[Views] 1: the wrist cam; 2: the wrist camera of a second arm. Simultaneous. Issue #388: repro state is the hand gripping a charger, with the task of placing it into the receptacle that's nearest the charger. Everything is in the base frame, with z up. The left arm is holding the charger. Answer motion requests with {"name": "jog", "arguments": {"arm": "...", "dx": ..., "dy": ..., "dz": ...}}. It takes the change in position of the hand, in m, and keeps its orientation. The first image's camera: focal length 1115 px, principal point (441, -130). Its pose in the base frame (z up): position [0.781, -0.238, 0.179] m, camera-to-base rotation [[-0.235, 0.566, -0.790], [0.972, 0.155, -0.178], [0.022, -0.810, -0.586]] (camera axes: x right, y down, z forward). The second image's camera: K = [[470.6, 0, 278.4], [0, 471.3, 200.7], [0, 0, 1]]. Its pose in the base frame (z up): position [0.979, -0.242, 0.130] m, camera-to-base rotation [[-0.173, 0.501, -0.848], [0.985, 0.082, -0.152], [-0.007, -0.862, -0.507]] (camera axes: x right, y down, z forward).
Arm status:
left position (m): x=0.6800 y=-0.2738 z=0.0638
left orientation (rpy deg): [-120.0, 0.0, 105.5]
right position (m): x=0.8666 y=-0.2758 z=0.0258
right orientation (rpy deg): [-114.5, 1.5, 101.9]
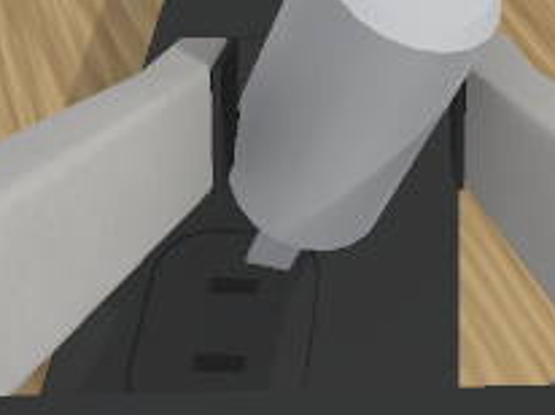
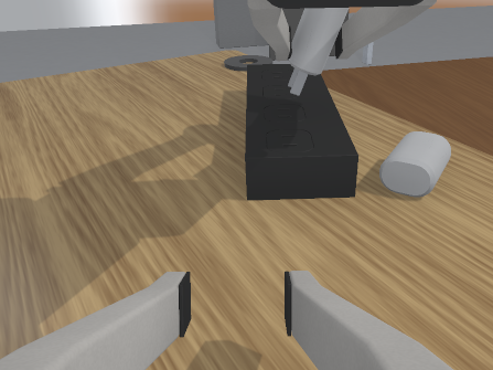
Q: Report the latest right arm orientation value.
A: [-114.5, 1.5, 101.9]
